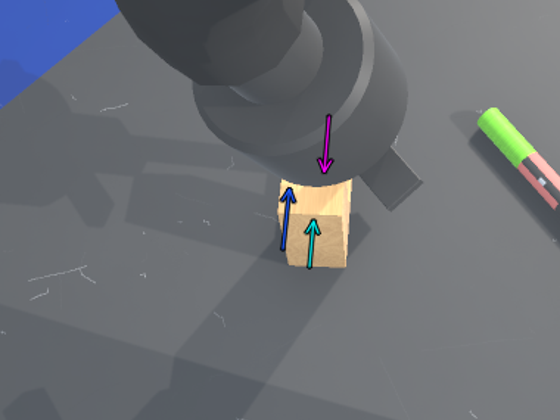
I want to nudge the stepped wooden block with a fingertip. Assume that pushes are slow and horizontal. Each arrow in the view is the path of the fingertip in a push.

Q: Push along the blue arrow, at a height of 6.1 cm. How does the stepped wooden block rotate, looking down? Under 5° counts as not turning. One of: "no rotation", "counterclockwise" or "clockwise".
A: clockwise
